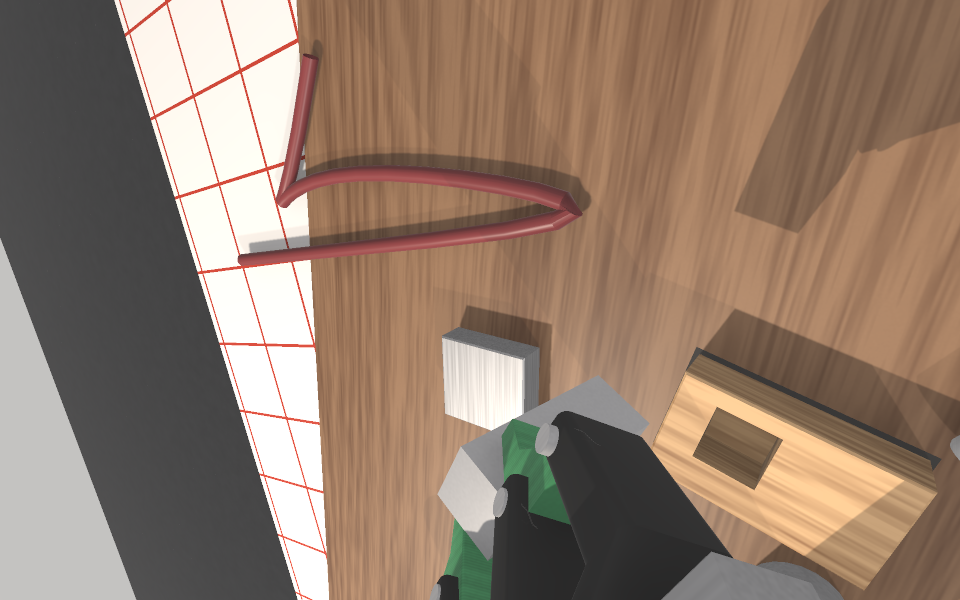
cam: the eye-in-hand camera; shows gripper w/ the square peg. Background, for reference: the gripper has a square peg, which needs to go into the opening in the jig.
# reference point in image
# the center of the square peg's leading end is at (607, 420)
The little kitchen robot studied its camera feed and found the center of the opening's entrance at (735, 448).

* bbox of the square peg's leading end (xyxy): [570, 374, 649, 465]
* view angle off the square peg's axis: 41°
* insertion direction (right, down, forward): [0.56, -0.21, 0.80]
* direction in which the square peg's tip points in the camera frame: [0.72, -0.21, 0.67]
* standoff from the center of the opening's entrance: 36 mm
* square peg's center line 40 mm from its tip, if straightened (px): (529, 503)
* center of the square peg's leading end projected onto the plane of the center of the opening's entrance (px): (652, 373)

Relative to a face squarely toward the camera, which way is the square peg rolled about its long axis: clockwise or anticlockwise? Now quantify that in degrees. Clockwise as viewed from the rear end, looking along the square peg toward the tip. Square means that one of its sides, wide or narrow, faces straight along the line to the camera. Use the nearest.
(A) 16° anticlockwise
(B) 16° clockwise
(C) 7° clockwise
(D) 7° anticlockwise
A

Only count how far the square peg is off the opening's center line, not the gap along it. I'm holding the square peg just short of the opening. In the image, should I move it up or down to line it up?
down

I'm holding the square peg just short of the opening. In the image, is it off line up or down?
up

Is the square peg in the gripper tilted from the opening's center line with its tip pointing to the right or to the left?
right

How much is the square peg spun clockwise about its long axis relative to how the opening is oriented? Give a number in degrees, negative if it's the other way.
12

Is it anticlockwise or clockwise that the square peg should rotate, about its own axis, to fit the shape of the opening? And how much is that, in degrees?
anticlockwise, 12°
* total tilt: 12°
